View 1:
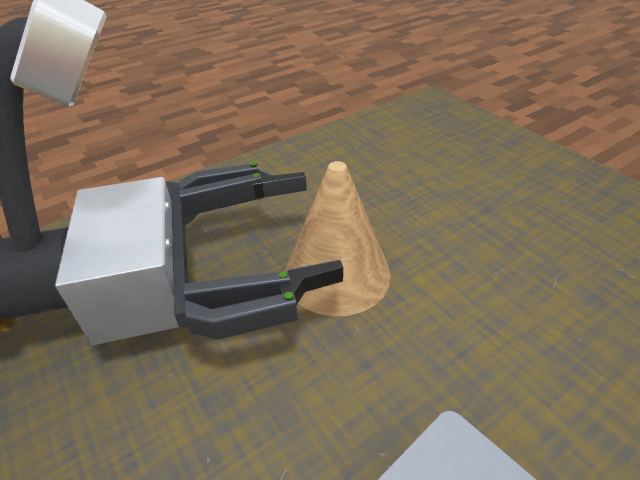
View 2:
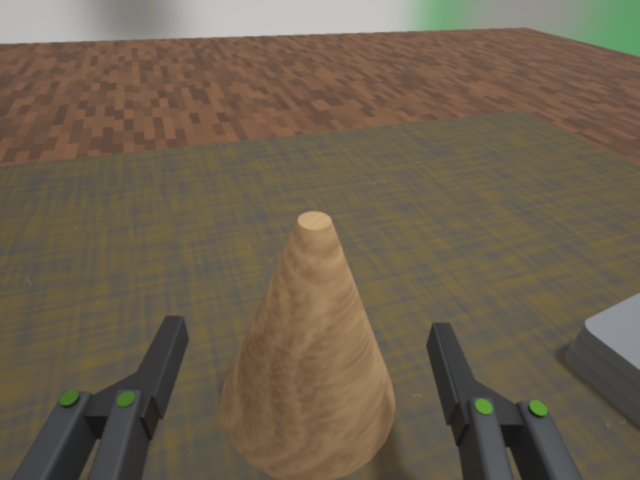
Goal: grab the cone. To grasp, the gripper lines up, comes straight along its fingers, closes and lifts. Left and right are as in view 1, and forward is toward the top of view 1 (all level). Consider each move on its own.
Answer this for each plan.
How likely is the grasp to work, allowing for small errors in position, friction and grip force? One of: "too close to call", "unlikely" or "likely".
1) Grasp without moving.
too close to call
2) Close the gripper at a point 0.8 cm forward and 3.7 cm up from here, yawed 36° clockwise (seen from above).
unlikely
